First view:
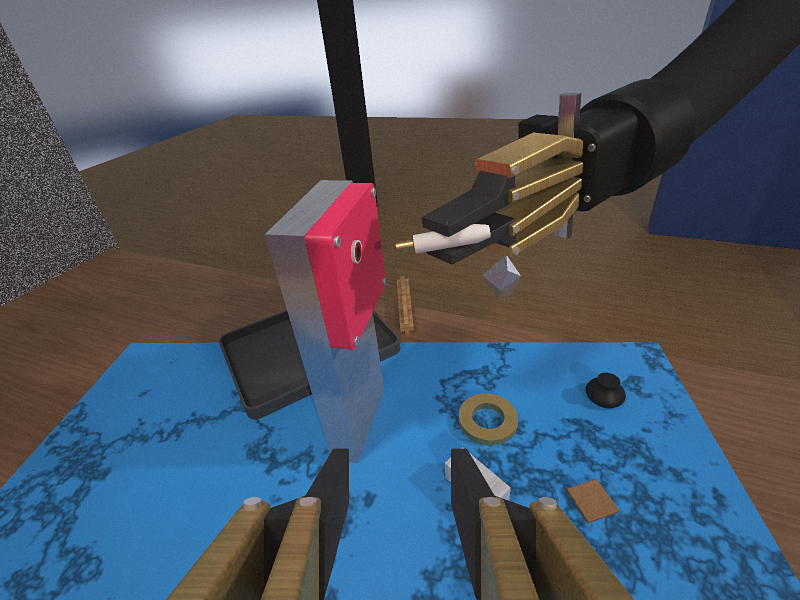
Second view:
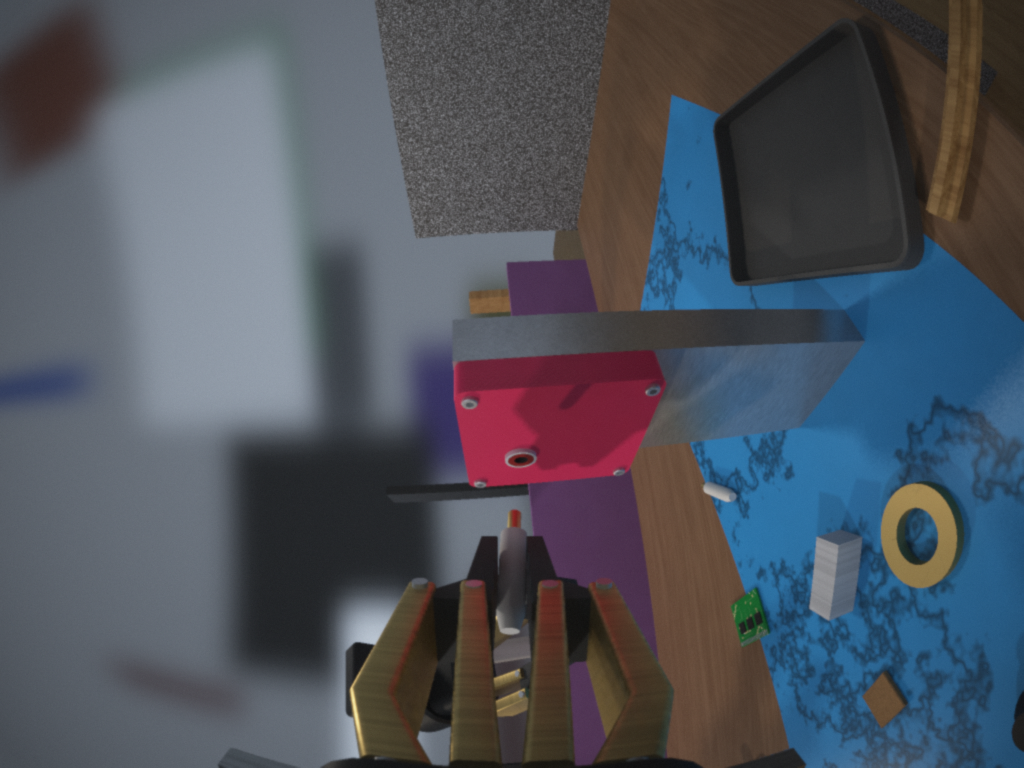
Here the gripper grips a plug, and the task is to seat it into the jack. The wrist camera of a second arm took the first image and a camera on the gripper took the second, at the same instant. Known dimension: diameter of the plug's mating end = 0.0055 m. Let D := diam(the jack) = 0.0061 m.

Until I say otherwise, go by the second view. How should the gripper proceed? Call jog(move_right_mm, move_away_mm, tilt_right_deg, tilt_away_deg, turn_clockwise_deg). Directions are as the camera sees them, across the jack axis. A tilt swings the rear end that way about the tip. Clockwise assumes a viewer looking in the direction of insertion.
jog(4.8, -1.3, 6, 14, 0)
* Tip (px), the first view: (395, 247)
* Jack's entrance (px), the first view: (358, 251)
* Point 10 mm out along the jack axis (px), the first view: (374, 252)
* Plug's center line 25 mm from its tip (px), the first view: (439, 240)
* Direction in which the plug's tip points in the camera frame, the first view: [-0.98, 0.16, 0.12]
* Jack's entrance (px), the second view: (520, 460)
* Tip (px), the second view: (514, 511)
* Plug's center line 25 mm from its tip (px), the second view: (512, 564)
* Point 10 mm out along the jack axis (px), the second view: (523, 480)
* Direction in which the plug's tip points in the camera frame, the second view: [0.04, -0.62, 0.78]
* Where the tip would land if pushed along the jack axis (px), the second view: (510, 462)
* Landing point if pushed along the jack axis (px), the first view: (356, 246)
